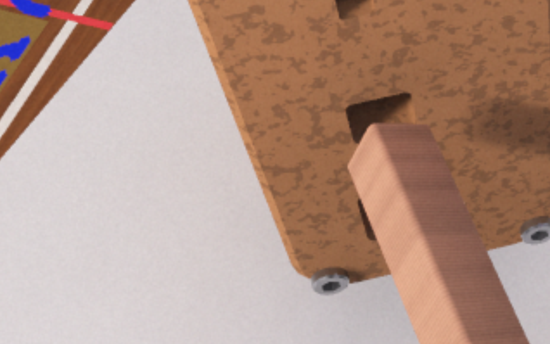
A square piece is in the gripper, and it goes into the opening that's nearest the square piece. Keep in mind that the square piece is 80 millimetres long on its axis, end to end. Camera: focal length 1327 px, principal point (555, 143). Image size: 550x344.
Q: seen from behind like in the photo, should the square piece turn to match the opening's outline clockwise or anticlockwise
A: anticlockwise

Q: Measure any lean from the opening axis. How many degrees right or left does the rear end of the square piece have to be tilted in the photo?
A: 8° left.

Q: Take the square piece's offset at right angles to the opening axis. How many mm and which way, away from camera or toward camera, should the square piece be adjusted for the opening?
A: 6 mm away from the camera.
